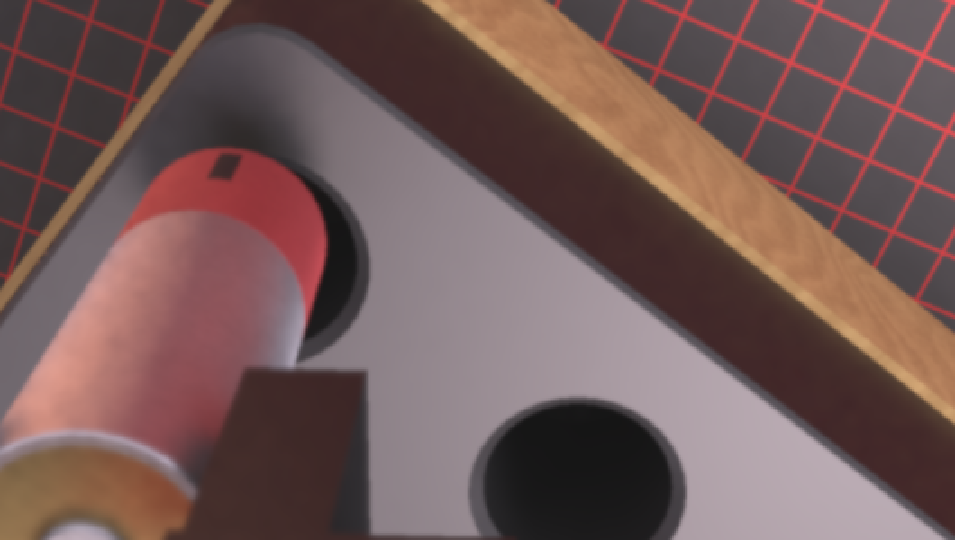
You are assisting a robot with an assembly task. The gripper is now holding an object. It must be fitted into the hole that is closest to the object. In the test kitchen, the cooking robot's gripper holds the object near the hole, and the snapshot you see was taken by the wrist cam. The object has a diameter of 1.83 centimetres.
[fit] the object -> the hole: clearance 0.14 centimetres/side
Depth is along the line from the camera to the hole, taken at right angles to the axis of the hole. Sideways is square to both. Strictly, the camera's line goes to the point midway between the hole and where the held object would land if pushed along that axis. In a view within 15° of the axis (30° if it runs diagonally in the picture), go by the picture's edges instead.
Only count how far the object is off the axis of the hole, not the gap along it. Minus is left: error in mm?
-3 mm
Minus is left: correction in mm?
3 mm
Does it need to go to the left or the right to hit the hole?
right
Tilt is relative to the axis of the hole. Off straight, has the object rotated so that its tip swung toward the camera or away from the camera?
Away from the camera
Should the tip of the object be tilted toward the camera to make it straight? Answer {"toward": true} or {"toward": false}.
{"toward": true}
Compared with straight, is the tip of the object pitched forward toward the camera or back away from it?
The tip is pitched back away from the camera.
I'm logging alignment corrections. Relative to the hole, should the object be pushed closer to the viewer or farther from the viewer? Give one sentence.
It should be pushed farther from the viewer.
